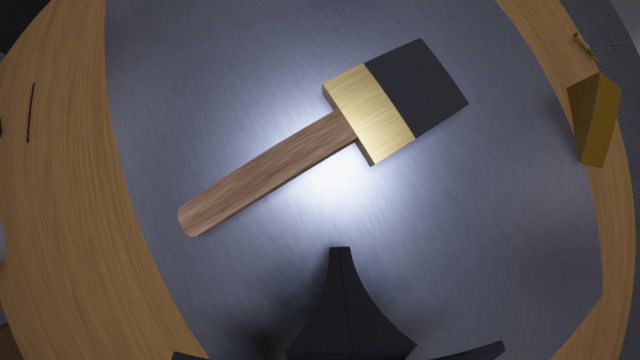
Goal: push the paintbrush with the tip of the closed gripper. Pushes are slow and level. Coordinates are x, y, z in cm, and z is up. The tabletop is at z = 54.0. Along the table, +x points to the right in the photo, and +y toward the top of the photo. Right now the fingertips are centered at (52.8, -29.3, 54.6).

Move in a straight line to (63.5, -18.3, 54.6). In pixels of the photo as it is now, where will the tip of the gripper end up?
(491, 76)

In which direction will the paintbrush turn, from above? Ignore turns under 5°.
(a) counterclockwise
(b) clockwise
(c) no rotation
c

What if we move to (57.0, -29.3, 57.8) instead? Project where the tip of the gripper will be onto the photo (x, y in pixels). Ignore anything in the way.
(443, 267)
